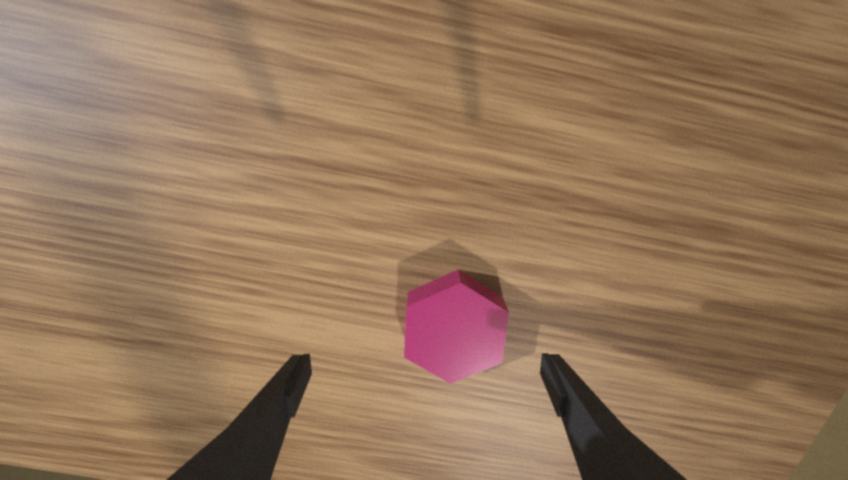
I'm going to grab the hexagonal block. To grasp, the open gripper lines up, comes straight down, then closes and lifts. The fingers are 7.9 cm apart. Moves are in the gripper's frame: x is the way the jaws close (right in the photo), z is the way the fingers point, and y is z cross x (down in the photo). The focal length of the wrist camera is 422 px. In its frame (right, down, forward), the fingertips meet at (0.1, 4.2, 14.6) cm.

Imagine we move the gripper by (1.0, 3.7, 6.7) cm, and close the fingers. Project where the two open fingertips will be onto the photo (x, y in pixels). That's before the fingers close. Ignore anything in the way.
(369, 345) and (519, 345)

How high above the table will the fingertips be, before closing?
0.7 cm

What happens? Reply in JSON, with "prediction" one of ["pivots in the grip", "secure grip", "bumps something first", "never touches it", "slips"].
{"prediction": "secure grip"}
